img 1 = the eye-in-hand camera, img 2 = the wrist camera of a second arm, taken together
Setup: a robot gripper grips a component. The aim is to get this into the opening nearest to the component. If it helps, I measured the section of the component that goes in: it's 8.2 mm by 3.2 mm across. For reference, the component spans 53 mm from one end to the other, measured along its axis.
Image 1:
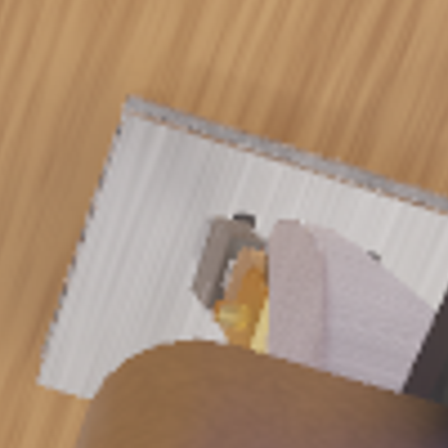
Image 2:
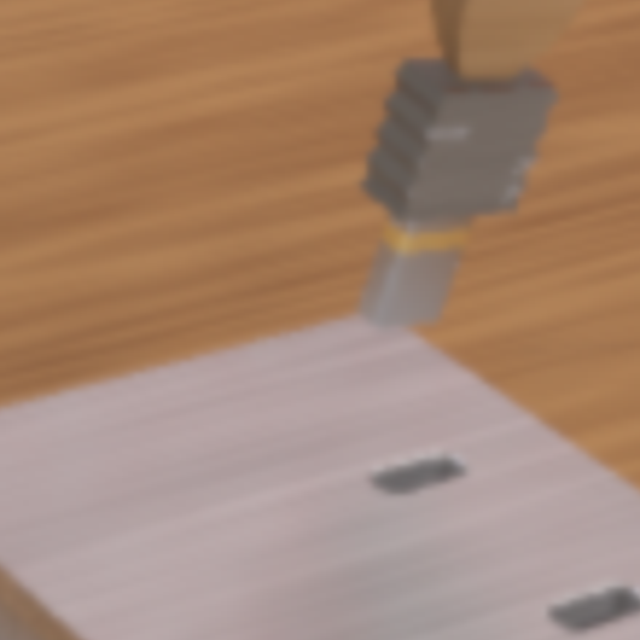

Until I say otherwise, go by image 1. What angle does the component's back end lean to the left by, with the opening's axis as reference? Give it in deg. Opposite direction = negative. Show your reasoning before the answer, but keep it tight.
Tip at (205, 238)
30 mm back along its center line: (245, 289)
If it were straight, that would be at (215, 309)
The difference has a component of 33.6 px to the right
At about 6.55 px/mm, that's 33.6 / 6.55 = 5.1 mm
Its back end leans asin(5.1 / 30) = 10° that way, so its tip points to the left
Answer: -10
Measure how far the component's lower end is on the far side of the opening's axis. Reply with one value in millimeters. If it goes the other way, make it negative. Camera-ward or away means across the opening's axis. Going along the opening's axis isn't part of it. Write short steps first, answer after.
Image 1: tip at (205, 238), opening at (238, 236)
Image 2: tip at (397, 316), opening at (418, 473)
Let g be the gap along the axis, d the offset away from image 1's camera, and s the offset to the right in image 1
s ≈ -5.8 mm
In image 1 it looks -0.7 mm out along the axis: 0.37 g + 0.93 d + 0.03 s = -0.7
In image 2 it looks 13.4 mm out along the axis: 0.87 g - 0.46 d - 0.17 s = 13.4
Solving: g = 11.5 mm, d = -5.2 mm
Answer: -5.2
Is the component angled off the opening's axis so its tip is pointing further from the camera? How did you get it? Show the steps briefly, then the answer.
Tip at (205, 238)
30 mm back along its center line: (245, 289)
If it were straight, that would be at (215, 309)
The difference has a component of 13.1 px nearer to the camera
At about 5.95 px/mm, that's 13.1 / 5.95 = 2.2 mm
Its back end leans asin(2.2 / 30) = 4° that way, so its tip points further from the camera
Answer: Yes
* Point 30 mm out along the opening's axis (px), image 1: (251, 303)
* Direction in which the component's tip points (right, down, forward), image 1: [-0.22, -0.15, 0.96]
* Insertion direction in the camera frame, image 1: [-0.06, -0.25, 0.97]
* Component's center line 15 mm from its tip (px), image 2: (449, 164)
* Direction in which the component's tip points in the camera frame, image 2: [-0.26, 0.75, 0.61]
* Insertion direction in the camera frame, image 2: [-0.07, 0.79, 0.61]
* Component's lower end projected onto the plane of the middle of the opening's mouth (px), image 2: (383, 430)
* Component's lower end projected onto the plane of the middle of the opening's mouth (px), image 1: (203, 216)
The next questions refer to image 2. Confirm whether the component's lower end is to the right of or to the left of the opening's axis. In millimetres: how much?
3.6 mm left
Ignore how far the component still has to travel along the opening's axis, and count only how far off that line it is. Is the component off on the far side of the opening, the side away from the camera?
Yes
